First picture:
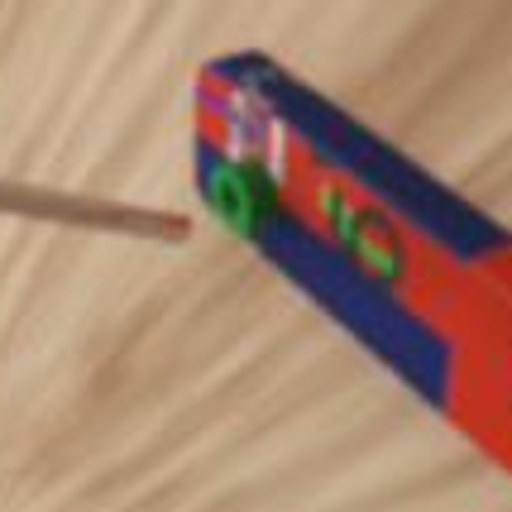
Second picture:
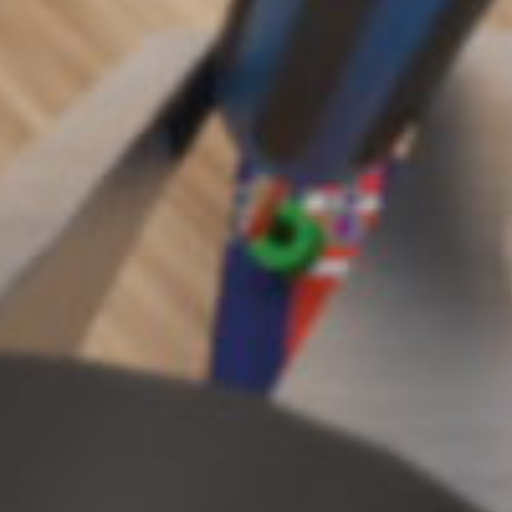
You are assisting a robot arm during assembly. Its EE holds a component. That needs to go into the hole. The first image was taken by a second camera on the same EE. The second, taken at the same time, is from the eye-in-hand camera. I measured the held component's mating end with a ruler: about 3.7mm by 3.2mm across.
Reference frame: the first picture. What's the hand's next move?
Swing the component's back end 21 degrees down in the image and 18 degrees away from the camera, pivoting on its tip. Move the component 2 mm up in the image and 1 mm away from the camera. Then slide it straight in.
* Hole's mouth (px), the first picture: (229, 200)
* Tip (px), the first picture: (184, 230)
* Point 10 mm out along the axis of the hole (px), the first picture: (156, 223)
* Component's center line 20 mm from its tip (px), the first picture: (44, 203)
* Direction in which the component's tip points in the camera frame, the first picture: [0.70, 0.21, 0.68]
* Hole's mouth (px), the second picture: (280, 233)
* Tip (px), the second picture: (252, 228)
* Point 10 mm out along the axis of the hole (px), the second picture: (252, 204)
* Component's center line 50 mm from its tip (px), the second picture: (323, 70)
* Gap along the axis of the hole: 7 mm
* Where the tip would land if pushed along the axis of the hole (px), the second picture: (273, 249)
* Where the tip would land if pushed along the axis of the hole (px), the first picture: (239, 213)
